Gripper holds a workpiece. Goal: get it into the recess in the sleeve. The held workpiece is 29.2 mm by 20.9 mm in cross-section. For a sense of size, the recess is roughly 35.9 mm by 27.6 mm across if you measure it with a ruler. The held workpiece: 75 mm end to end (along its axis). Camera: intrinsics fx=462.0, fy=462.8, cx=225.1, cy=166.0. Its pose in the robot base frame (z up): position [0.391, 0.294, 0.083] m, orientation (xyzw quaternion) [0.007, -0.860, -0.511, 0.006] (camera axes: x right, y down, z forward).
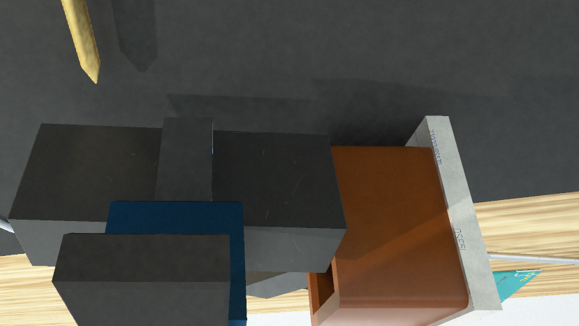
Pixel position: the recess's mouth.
(316, 241)

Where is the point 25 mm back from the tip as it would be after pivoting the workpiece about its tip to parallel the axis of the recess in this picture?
(232, 202)

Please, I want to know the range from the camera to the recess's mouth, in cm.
15.3 cm

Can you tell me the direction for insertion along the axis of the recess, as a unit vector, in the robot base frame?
[-1.00, 0.00, 0.00]

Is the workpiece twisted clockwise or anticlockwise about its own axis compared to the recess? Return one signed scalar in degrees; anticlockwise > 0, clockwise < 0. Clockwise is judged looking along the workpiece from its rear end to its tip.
12

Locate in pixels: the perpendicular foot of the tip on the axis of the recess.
(307, 241)

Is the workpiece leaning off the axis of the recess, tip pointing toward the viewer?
no

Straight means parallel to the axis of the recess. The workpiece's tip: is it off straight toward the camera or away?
Away, by 2°.

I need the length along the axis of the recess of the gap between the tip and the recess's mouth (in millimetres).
2.9

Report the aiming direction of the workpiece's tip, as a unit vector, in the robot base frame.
[-1.00, 0.05, 0.01]

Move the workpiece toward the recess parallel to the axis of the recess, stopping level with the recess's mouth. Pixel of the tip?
(339, 203)

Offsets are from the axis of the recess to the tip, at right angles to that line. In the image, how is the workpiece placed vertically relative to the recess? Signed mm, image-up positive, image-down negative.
+10.8 mm

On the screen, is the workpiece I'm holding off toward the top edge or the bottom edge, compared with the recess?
top

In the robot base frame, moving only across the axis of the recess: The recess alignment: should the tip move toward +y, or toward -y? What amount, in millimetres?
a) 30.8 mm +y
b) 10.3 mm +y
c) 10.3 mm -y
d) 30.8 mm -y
a

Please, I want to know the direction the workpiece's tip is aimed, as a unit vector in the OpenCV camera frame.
[1.00, 0.04, 0.06]

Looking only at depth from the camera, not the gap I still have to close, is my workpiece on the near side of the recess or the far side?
It's on the near side.

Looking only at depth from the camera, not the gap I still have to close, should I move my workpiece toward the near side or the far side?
Toward the far side.

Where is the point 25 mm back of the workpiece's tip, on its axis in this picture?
(232, 200)

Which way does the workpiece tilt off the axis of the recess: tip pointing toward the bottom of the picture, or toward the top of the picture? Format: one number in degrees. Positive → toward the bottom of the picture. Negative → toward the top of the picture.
1

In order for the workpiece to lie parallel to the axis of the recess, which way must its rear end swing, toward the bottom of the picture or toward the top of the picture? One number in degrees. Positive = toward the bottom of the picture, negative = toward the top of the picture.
1

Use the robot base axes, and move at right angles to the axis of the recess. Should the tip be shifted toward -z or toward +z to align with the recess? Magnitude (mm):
0.5 mm -z
